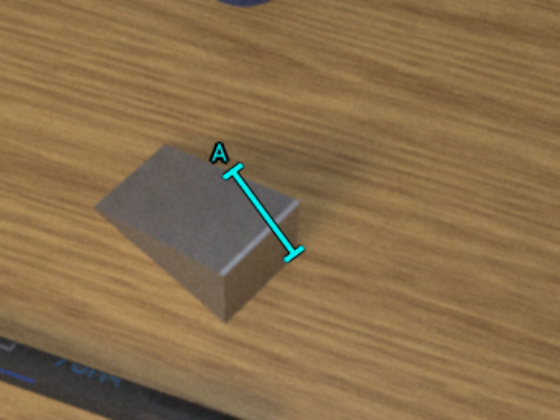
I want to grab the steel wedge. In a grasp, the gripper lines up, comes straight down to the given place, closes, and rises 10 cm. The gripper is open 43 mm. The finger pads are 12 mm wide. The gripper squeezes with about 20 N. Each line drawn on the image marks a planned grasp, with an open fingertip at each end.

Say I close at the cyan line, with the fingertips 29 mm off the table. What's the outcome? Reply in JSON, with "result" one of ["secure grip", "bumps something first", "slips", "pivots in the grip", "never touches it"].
{"result": "slips"}
